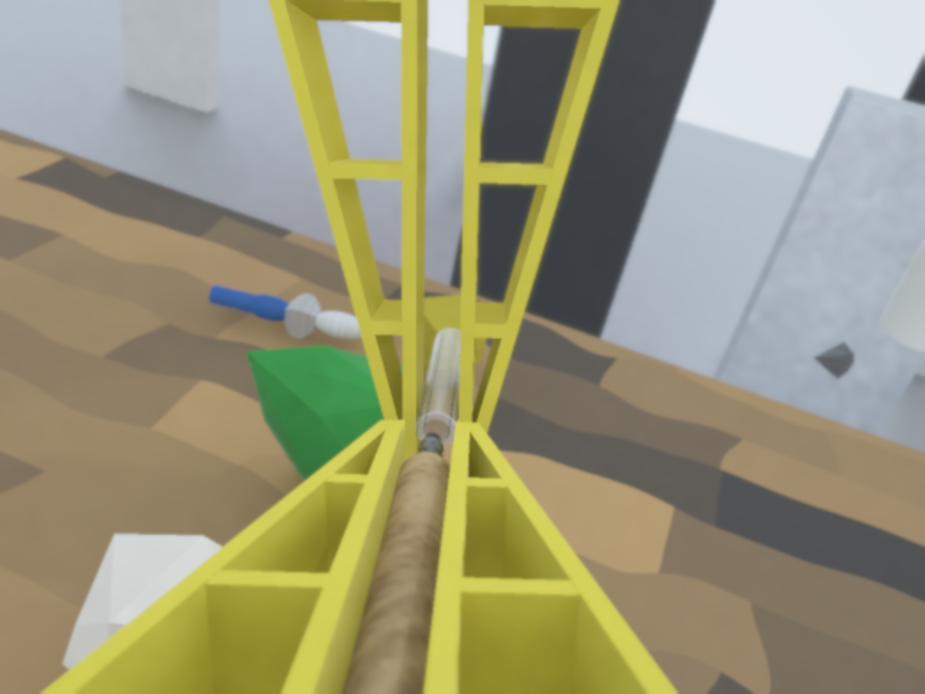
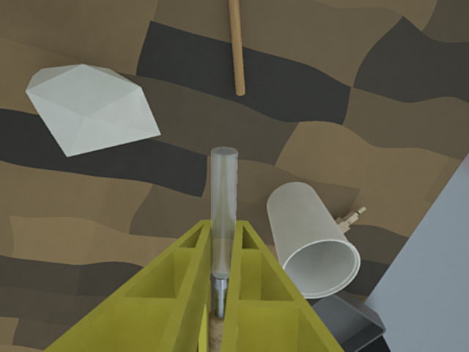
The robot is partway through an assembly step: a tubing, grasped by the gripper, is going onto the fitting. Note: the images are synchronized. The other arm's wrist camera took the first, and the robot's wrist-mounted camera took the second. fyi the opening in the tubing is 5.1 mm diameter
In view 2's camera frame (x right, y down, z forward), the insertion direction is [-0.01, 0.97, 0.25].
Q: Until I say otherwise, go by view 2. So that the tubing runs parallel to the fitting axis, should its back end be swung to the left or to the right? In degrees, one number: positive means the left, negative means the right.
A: +0.6
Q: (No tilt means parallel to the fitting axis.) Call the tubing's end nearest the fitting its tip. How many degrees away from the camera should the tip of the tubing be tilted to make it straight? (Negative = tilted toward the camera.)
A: -7.3°
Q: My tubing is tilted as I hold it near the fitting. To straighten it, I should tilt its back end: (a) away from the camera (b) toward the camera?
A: a
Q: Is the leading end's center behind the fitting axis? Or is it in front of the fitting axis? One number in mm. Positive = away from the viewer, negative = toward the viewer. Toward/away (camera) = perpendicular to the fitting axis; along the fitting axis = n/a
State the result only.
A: -1.1
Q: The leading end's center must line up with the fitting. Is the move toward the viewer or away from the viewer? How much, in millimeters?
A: Away, 1.1 mm
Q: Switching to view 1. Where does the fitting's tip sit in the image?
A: (432, 441)
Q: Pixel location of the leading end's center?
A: (436, 431)
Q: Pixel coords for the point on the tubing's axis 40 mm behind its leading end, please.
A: (450, 347)
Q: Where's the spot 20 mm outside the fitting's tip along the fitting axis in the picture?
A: (438, 404)
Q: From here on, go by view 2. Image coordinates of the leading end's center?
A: (222, 272)
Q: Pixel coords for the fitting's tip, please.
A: (221, 277)
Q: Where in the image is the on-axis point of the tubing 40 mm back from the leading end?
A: (224, 159)
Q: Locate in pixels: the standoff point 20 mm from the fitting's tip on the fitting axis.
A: (221, 222)
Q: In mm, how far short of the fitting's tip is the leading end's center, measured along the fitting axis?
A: 2.6 mm
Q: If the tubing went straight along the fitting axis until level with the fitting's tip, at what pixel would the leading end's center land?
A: (222, 278)
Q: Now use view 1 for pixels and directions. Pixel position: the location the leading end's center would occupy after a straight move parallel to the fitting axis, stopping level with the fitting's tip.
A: (435, 436)
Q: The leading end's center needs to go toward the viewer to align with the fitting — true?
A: No
